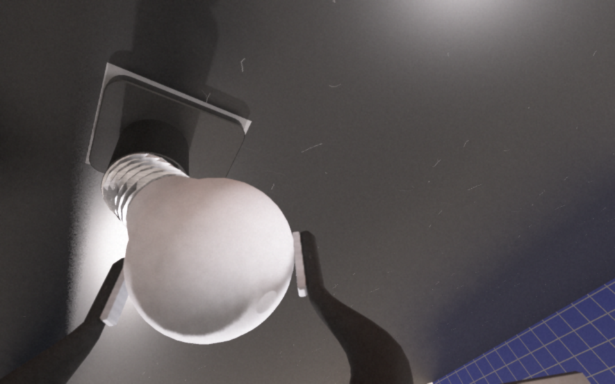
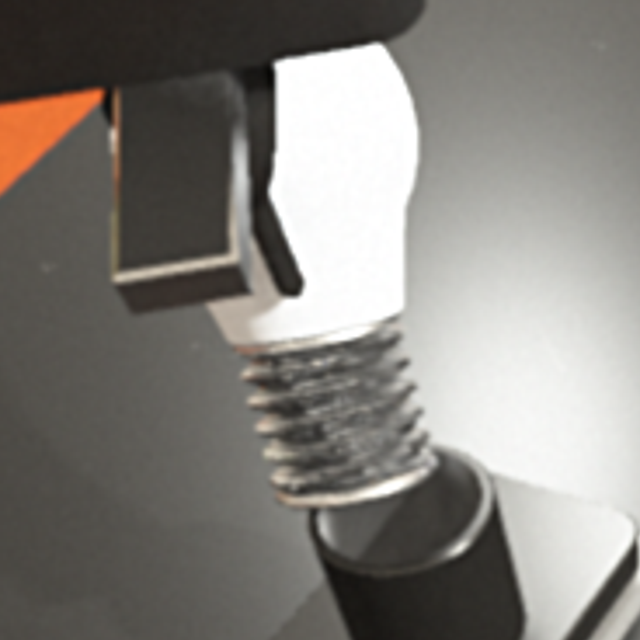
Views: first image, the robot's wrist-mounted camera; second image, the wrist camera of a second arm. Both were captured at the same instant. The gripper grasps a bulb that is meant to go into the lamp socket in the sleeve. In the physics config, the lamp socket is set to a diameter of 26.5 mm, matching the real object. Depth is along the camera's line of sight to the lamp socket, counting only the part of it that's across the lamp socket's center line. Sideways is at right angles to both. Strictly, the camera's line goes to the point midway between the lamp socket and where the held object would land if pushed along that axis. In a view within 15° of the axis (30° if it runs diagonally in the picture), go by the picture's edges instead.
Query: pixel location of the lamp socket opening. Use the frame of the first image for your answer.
(149, 184)
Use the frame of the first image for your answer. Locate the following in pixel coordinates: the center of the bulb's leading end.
(139, 183)
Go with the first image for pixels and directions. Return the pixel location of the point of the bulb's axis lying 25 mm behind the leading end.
(169, 211)
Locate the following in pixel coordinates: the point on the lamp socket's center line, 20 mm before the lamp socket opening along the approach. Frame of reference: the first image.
(143, 217)
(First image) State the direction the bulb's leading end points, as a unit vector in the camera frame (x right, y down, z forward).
[-0.73, -0.38, 0.57]
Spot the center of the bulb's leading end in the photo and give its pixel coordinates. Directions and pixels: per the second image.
(358, 485)
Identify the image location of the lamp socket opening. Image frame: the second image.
(401, 504)
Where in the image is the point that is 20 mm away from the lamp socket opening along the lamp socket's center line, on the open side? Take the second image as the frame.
(371, 410)
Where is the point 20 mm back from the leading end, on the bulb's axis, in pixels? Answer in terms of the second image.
(326, 361)
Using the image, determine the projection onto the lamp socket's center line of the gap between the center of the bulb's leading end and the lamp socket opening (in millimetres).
6
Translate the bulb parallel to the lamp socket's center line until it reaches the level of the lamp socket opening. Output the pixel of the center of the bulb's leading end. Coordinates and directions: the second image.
(368, 512)
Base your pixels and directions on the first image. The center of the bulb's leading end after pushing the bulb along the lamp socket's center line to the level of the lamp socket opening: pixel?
(141, 174)
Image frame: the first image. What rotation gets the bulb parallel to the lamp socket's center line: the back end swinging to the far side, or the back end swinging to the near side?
far side
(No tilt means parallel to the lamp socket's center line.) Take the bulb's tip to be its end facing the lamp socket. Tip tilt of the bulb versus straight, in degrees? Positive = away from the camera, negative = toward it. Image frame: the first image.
+17°
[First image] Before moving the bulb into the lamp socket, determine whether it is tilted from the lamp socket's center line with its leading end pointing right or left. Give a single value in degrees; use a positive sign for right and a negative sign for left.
-24
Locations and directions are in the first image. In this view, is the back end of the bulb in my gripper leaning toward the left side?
No
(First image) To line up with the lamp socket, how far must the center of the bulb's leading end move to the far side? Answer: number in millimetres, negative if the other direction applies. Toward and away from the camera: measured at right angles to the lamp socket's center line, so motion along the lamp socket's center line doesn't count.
+4
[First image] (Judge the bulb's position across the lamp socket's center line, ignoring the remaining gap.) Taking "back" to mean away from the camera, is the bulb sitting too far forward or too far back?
too far forward
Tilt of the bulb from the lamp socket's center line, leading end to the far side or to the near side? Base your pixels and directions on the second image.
near side
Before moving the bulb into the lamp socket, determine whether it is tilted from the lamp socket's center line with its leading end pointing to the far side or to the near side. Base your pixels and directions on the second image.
near side
